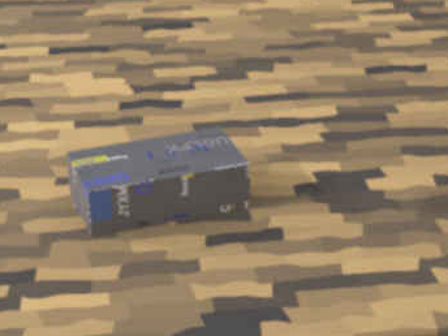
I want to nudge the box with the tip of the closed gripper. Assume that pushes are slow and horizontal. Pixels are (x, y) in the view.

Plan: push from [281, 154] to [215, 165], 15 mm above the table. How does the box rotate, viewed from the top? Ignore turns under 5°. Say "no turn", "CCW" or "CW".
no turn
